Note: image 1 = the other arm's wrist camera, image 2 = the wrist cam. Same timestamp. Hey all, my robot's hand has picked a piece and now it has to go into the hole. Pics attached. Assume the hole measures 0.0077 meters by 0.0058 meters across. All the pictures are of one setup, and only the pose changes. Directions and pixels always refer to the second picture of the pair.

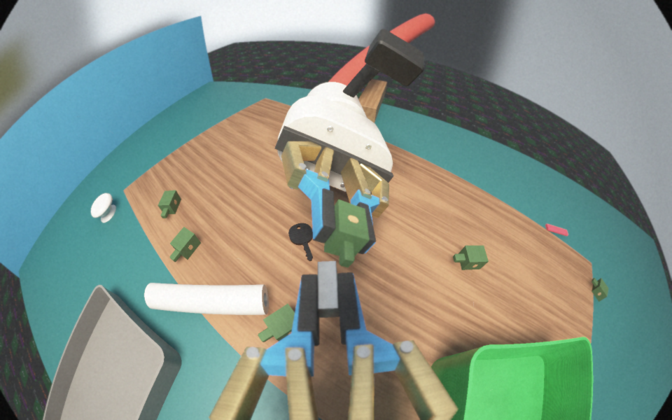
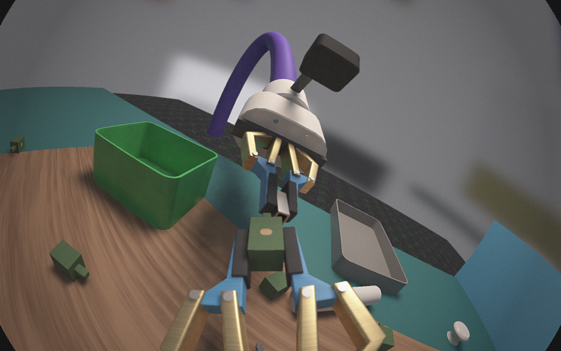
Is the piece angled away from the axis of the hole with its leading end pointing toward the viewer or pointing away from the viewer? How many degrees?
1 degree away

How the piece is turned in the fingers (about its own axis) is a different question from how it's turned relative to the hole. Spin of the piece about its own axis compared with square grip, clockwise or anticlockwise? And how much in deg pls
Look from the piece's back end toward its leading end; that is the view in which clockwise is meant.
2 degrees clockwise

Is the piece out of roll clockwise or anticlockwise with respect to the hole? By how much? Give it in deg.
27 degrees anticlockwise

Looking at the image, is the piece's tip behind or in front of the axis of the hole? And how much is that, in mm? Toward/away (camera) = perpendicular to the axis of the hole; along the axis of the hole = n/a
5 mm in front

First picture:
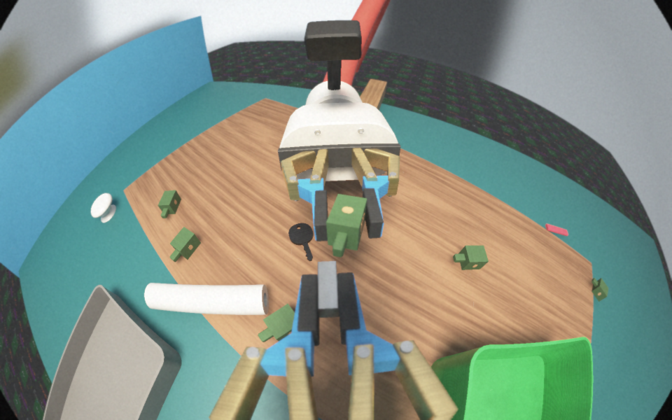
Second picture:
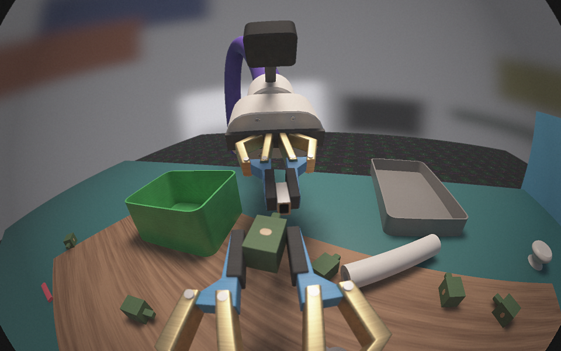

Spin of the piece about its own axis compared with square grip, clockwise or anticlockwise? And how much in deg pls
0 degrees

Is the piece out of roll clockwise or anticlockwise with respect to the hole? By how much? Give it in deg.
0 degrees

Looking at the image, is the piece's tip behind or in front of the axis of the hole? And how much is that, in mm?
1 mm in front
